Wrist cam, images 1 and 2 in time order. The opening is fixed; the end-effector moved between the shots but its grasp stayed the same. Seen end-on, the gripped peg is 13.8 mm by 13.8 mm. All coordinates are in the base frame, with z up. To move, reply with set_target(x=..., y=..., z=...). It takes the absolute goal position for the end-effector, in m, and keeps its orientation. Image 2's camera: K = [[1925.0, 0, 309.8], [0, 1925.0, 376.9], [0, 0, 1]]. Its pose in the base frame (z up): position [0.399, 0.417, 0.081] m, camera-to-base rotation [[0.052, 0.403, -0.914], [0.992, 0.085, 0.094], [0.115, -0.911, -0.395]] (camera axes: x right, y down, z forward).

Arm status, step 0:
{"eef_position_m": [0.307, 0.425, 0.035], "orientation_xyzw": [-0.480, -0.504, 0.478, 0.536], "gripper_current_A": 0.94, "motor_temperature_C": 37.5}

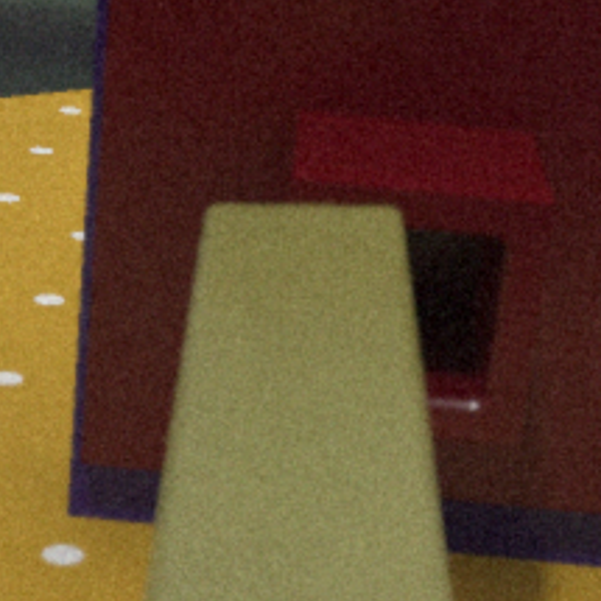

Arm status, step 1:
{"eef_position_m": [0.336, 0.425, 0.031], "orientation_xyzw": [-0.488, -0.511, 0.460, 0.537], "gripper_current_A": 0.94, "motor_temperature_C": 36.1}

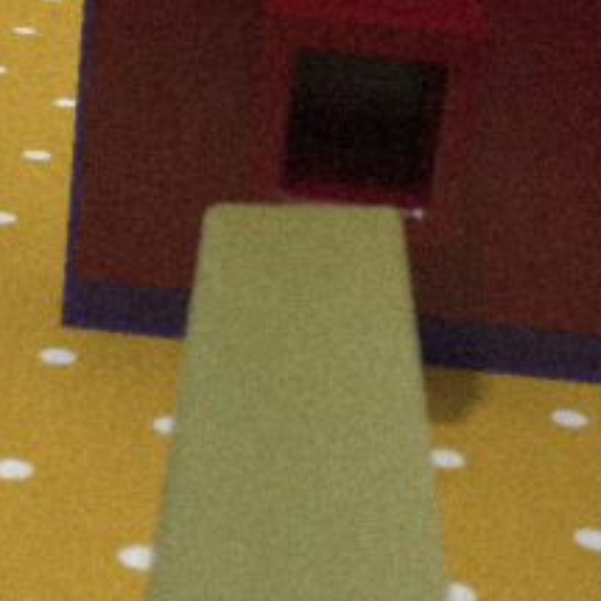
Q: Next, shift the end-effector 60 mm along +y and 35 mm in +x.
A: set_target(x=0.371, y=0.485, z=0.031)
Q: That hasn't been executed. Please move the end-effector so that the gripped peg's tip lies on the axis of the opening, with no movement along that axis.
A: set_target(x=0.336, y=0.430, z=0.032)
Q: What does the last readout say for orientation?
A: [-0.488, -0.511, 0.460, 0.537]
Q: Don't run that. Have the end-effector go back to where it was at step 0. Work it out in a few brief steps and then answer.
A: Now at [0.336, 0.425, 0.031]
Move by [-0.029, 0.000, 0.004]
x: 0.336 - 0.029 = 0.307
y: 0.425 + 0.000 = 0.425
z: 0.031 + 0.004 = 0.035
Final answer: set_target(x=0.307, y=0.425, z=0.035)
